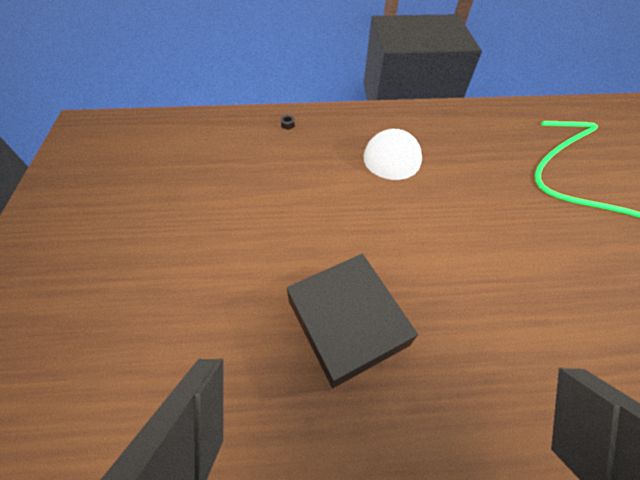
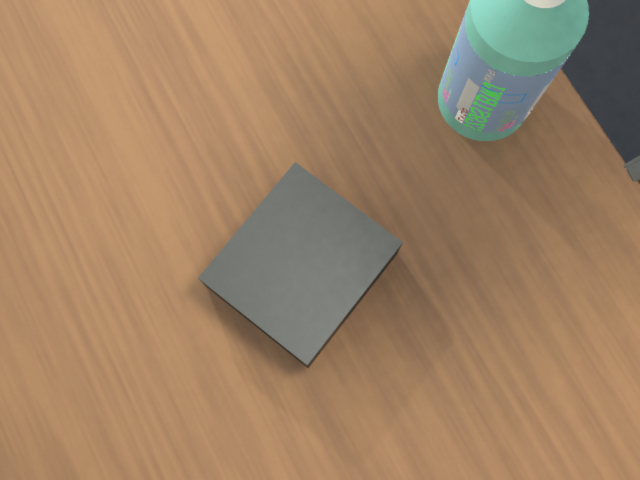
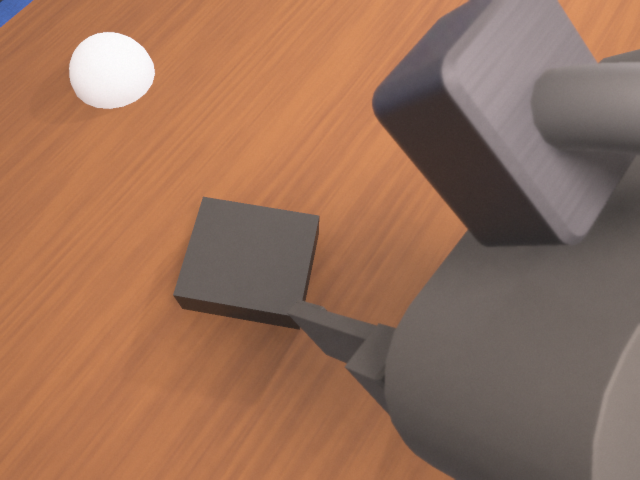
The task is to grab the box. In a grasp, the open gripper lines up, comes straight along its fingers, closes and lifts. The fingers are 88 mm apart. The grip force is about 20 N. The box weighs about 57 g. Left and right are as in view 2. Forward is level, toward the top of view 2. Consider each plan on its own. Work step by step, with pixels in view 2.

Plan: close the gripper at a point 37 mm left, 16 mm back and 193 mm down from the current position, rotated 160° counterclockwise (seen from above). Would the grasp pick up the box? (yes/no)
Open fingertips: [398, 164] and [411, 306]
Their height above the table: 20 mm
Way in: clear.
The fingers overlap it by 24 mm from their tips.
They meet a corner or a slope.
That's too steep for friction to hold.
Answer: no

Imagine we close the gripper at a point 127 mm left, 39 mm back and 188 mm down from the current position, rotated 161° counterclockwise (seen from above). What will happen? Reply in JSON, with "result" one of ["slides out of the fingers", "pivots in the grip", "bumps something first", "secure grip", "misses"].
Open fingertips: [248, 198] and [256, 345]
Their height above the table: 25 mm
Way in: clear.
The fingers overlap it by 18 mm from their tips.
They meet a corner or a slope.
That's too steep for friction to hold.
Answer: {"result": "slides out of the fingers"}

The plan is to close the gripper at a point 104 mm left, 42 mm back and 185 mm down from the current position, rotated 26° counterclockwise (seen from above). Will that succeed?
Open fingertips: [235, 226] and [349, 322]
Their height above the table: 28 mm
Way in: clear.
The fingers overlap it by 13 mm from their tips.
Width at the pads: 80 mm
Once gripped, the pads press on it head-on.
Weight: about 57 g
Center of mass: [301, 265]
The pads can hold that.
Answer: Yes
